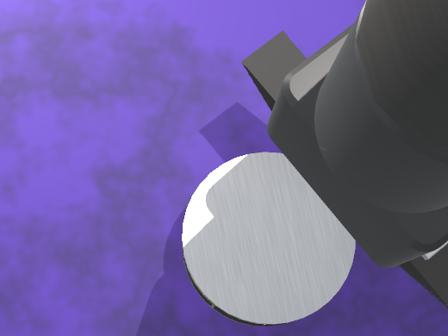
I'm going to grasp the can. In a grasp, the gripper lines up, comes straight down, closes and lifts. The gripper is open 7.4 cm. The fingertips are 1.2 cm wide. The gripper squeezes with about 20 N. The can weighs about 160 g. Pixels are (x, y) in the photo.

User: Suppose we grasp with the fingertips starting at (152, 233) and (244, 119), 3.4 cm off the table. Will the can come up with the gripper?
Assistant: No
